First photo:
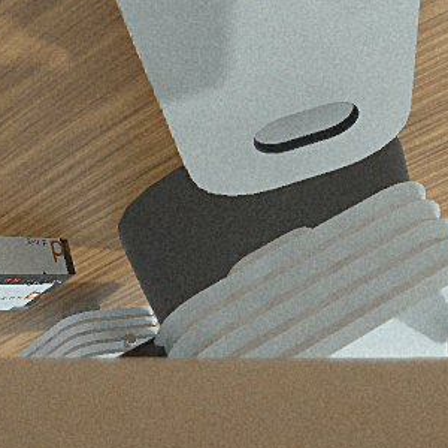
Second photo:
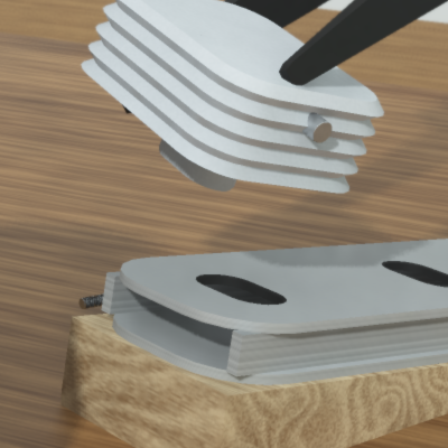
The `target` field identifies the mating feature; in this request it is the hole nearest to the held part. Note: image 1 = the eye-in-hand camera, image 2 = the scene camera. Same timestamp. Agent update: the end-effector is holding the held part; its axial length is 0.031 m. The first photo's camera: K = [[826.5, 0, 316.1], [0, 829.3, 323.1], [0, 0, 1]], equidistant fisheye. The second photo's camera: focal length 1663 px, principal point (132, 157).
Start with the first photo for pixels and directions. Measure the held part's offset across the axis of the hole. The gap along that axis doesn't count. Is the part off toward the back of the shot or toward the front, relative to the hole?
Toward the back
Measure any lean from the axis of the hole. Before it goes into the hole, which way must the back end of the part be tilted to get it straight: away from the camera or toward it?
The back end must be tilted 4.7° away from the camera.
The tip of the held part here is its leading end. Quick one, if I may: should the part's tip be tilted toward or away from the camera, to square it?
Toward
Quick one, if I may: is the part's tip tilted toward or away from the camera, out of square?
Away
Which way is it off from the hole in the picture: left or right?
Left
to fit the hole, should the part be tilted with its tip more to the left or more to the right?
right
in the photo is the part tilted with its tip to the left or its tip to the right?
left
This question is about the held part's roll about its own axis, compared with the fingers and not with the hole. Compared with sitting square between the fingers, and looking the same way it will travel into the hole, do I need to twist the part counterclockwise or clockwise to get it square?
clockwise
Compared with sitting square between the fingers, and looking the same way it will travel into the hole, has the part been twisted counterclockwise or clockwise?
counterclockwise
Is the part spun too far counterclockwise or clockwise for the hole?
Clockwise
